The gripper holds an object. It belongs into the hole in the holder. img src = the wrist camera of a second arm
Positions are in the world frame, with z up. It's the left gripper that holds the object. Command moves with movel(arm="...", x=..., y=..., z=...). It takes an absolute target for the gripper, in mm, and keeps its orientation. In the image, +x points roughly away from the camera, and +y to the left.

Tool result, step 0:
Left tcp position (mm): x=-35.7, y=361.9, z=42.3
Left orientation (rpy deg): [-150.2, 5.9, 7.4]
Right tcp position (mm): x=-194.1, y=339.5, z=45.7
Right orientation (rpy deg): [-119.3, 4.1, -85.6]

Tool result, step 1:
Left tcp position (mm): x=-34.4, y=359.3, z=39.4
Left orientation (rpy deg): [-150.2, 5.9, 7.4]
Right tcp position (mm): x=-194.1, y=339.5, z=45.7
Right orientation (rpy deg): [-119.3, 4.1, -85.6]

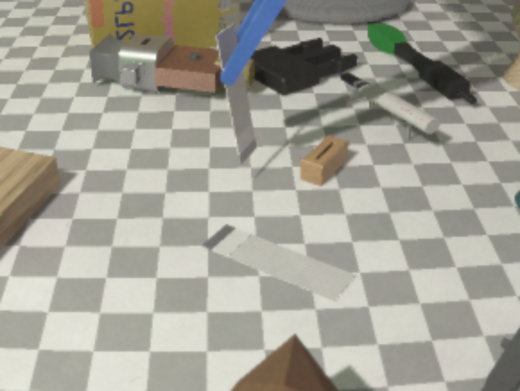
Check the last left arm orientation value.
[-150.2, 5.9, 7.4]
